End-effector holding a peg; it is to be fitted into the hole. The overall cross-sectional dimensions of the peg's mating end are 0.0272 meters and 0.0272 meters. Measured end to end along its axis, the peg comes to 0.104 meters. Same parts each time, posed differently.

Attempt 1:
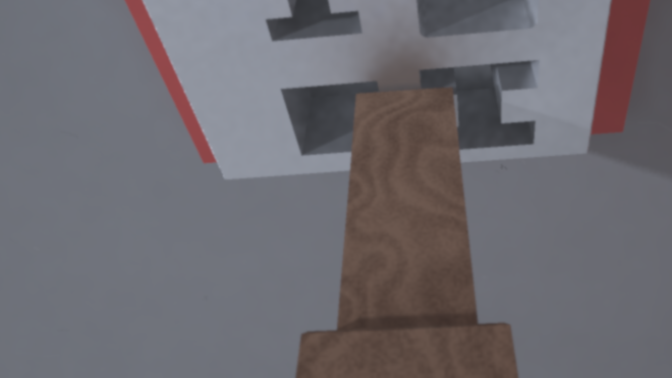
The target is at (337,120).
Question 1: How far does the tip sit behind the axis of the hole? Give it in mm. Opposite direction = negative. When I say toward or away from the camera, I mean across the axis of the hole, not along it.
0.0
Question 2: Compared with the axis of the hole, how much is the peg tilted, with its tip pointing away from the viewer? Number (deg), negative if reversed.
0
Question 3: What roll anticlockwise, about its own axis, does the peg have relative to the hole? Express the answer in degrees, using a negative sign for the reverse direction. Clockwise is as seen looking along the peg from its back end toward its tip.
-1

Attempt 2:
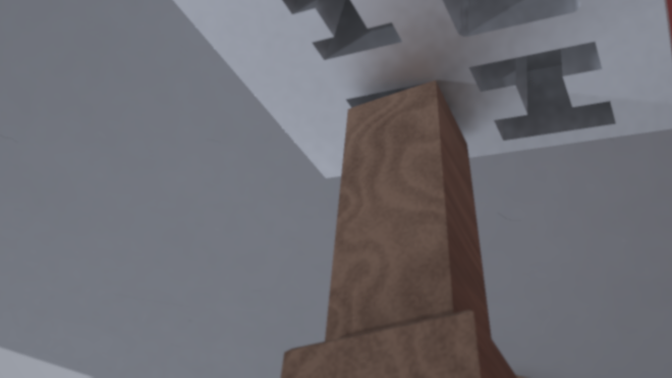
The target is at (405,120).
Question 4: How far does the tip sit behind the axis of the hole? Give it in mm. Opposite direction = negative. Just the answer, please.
-1.7
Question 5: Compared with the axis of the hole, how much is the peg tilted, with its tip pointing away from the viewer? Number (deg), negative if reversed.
8
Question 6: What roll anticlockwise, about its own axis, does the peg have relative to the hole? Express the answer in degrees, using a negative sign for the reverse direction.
0
